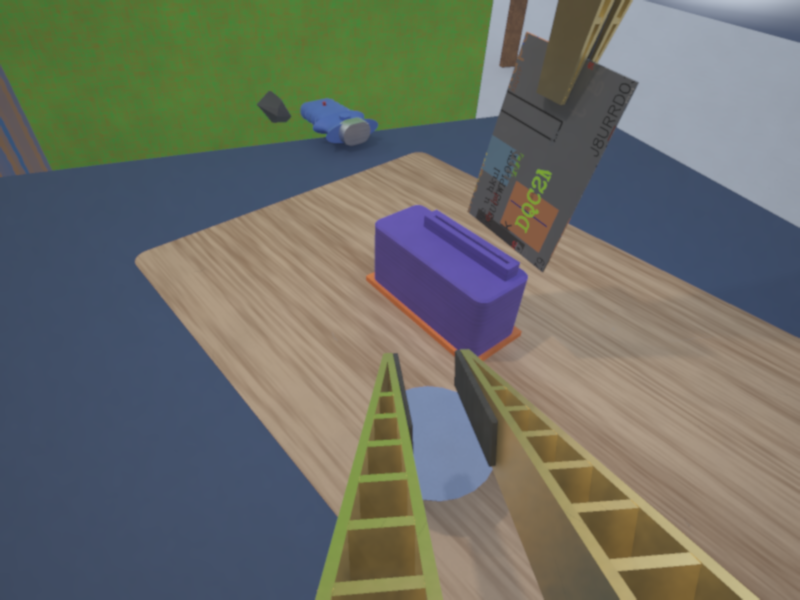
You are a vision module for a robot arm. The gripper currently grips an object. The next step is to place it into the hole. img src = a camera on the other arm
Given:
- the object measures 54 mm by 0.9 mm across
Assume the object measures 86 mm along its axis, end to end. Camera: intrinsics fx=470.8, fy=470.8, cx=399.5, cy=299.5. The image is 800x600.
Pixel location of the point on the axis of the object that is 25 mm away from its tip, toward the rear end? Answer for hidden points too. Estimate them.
(520, 196)
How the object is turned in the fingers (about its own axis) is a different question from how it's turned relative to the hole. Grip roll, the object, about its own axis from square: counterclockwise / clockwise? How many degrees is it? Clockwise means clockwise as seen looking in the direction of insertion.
4 degrees clockwise
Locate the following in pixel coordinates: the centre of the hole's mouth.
(469, 237)
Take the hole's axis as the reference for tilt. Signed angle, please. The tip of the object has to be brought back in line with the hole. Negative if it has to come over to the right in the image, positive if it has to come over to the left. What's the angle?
-8°
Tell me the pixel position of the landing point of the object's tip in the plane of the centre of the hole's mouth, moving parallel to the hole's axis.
(498, 258)
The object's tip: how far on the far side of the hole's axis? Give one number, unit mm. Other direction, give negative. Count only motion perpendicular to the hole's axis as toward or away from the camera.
-14.3
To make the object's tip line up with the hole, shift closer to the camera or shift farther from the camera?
Farther
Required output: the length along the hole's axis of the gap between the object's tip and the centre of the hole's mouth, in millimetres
11.1
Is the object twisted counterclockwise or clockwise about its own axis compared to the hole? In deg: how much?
4 degrees clockwise
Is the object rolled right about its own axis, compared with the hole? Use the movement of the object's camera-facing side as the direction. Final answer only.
No
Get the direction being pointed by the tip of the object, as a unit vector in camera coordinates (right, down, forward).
[-0.18, 0.73, 0.66]
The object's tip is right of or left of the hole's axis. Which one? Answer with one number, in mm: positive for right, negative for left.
+17.1
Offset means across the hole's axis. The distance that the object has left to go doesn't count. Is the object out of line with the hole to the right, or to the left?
right
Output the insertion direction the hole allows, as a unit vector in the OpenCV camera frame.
[-0.04, 0.74, 0.67]
